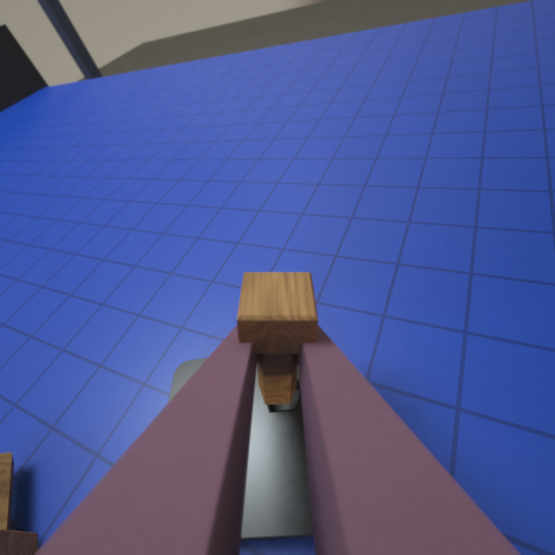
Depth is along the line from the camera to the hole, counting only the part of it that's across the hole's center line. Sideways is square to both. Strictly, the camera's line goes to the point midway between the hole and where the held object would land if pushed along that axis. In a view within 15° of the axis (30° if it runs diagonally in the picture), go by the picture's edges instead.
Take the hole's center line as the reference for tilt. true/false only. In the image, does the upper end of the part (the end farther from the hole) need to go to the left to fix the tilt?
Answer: true
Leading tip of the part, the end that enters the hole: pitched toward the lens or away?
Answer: Toward the lens
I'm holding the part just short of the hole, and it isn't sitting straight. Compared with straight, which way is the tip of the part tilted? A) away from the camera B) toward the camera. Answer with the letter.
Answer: B
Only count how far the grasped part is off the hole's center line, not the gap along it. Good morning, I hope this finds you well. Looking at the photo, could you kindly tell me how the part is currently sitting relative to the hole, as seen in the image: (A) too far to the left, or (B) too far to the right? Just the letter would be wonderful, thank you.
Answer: A
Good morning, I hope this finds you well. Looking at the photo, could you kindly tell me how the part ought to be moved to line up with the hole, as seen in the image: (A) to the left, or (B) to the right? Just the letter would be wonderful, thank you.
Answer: B
